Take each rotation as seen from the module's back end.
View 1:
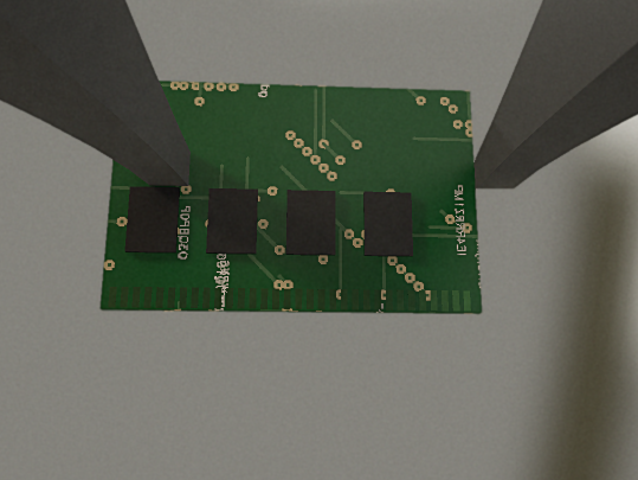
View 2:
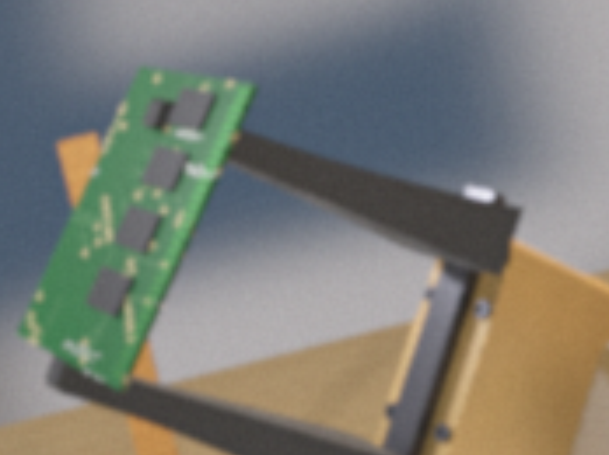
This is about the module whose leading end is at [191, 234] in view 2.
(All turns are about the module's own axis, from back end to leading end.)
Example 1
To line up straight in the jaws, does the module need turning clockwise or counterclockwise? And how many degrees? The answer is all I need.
clockwise, 4.6°

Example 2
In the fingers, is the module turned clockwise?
no
